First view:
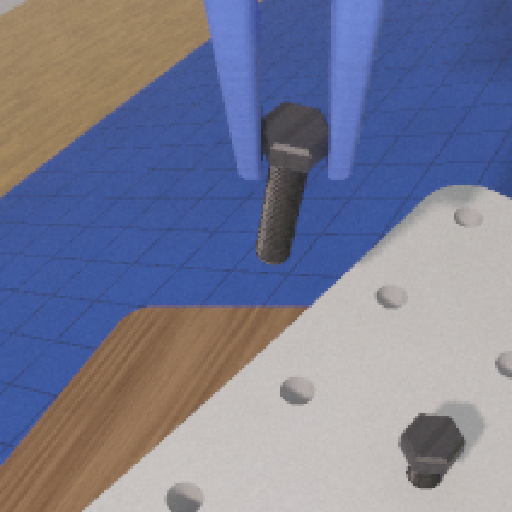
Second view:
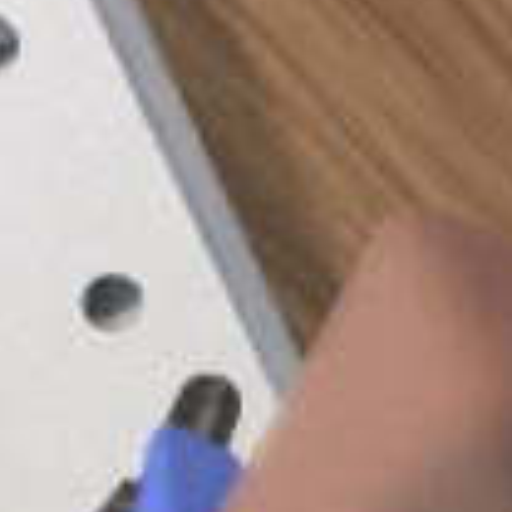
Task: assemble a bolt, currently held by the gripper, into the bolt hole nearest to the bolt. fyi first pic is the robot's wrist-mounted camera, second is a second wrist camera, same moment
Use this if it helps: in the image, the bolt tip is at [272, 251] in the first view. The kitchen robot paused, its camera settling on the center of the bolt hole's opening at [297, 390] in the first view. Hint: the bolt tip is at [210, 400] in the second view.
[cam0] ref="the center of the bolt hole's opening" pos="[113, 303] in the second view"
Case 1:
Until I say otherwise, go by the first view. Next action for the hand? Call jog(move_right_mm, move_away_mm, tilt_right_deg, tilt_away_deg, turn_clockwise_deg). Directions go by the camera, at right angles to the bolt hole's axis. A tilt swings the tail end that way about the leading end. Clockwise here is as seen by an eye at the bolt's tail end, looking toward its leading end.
jog(4.0, -8.0, -7, 10, 0)

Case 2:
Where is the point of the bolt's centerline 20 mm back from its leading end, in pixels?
[287, 176]

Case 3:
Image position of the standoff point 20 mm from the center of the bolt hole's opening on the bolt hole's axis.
[297, 323]

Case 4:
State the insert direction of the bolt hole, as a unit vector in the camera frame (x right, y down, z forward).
[0.00, 0.78, 0.63]

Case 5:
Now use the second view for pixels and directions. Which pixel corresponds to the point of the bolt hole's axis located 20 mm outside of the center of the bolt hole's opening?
[111, 368]

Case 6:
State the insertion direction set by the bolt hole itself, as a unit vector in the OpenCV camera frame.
[0.05, -0.35, 0.93]

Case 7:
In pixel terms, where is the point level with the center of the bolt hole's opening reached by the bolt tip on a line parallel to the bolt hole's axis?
[198, 300]

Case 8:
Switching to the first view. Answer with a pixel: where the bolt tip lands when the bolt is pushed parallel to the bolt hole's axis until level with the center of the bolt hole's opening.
[275, 357]
